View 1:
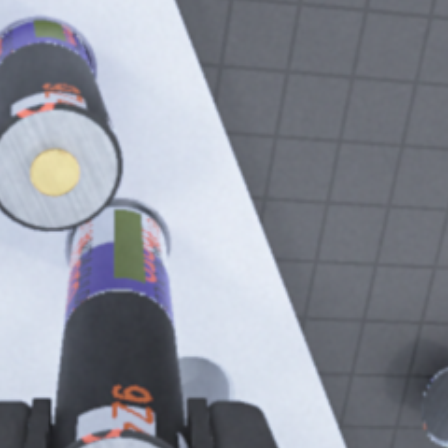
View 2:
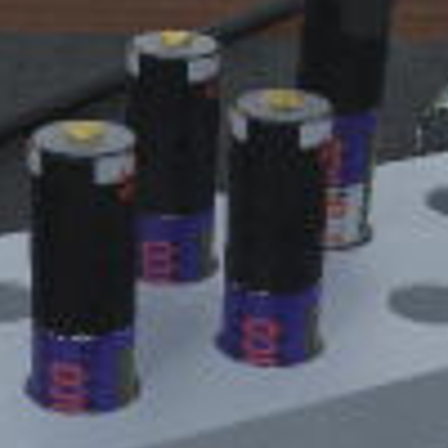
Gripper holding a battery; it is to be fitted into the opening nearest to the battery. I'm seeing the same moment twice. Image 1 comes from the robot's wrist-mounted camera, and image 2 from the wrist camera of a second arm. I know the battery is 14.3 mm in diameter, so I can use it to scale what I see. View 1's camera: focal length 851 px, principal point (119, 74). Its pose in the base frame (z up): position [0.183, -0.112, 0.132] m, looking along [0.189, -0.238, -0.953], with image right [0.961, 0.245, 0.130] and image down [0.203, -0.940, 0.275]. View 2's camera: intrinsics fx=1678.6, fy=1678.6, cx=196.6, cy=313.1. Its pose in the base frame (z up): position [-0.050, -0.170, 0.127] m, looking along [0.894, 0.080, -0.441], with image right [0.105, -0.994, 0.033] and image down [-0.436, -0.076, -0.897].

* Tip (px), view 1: (118, 248)
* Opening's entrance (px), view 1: (118, 247)
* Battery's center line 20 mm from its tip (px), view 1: (119, 321)
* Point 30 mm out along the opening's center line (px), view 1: (150, 363)
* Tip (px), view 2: (324, 226)
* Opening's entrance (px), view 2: (325, 231)
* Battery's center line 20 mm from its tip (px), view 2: (336, 120)
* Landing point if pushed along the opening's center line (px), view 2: (324, 231)
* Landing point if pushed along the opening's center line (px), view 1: (118, 245)
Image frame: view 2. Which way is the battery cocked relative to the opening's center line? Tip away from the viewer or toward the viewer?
Away
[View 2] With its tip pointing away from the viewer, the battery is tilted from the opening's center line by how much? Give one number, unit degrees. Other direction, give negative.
+7
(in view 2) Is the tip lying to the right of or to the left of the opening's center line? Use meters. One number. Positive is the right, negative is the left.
-0.0002
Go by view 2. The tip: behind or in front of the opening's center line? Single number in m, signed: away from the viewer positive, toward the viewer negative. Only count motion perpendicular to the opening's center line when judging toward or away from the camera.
-0.0001
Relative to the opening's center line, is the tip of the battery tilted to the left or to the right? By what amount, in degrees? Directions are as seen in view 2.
2° left
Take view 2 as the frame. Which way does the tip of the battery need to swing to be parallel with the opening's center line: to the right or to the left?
Right
